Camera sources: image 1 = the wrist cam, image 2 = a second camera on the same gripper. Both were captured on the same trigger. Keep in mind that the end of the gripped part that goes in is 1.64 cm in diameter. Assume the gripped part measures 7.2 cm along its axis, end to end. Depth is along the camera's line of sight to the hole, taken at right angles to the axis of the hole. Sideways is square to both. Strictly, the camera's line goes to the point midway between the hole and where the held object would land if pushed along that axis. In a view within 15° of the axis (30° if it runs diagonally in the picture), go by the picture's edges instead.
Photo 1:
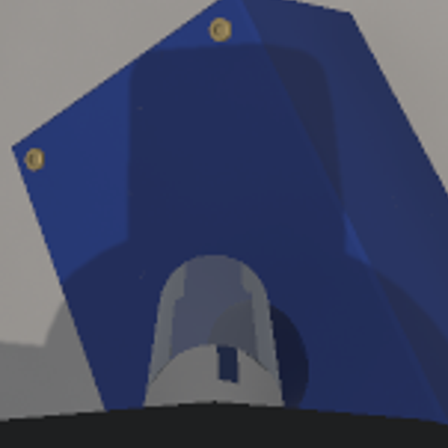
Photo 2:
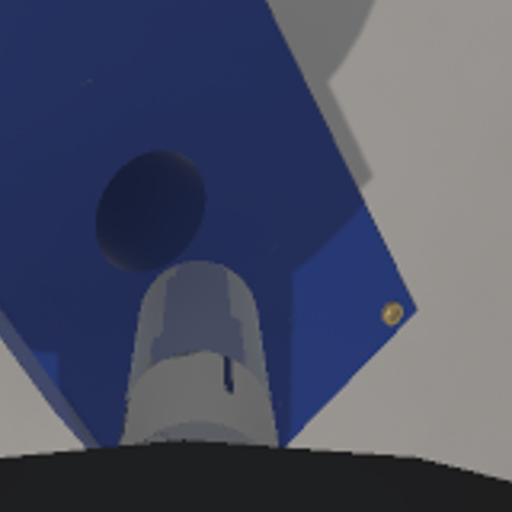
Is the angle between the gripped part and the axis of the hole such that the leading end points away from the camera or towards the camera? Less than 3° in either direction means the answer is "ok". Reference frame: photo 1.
Away
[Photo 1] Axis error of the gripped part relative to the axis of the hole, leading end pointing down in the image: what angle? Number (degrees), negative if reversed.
-21
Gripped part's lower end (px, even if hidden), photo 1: [213, 306]
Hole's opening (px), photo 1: [255, 362]
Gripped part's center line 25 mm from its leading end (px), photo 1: [213, 377]
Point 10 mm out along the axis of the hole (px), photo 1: [222, 374]
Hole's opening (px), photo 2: [152, 211]
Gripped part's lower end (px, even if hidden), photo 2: [198, 316]
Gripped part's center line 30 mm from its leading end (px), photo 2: [198, 406]
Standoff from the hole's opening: 13.8 mm
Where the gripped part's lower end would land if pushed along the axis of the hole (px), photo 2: [148, 277]
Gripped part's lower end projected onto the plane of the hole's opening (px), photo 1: [259, 295]
